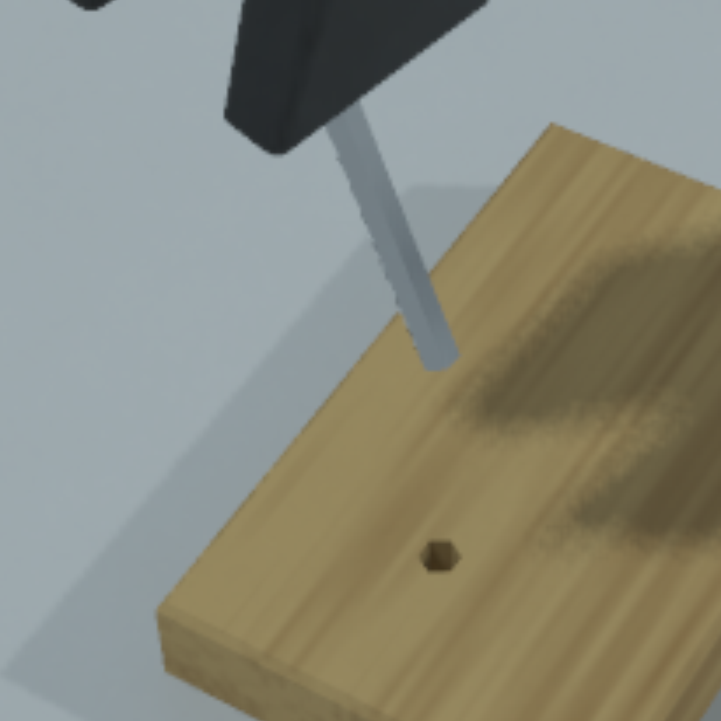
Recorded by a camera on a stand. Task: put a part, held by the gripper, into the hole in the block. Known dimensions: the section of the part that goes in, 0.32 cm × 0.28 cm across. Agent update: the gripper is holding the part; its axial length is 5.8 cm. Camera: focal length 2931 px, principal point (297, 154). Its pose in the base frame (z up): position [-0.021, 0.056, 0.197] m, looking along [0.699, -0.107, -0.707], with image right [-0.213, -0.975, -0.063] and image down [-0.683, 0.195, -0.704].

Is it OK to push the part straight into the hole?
No. Swing the part's top 14.2° right and 4.9° towards the camera, pivoting on its lower end. Twist it 9.1° counterclockwise, as seen from its top. Move the part 1 mm left. Then push it straight in.
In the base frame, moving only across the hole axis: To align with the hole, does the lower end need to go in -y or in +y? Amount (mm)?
1 mm +y
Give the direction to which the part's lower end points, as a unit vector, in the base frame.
[-0.13, -0.22, -0.97]
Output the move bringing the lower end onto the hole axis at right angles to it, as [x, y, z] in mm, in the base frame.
[0.3, 0.7, 0.0]
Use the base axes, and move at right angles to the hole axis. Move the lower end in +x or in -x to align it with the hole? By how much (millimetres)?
0 mm
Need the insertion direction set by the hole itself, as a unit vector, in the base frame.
[0.00, 0.00, -1.00]
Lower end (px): (440, 358)
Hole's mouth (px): (439, 556)
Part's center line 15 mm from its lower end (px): (381, 212)
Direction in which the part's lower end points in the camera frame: [0.30, 0.73, 0.61]
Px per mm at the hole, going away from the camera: 10.2
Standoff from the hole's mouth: 24 mm
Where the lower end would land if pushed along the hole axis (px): (448, 557)
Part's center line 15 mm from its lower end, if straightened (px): (434, 217)
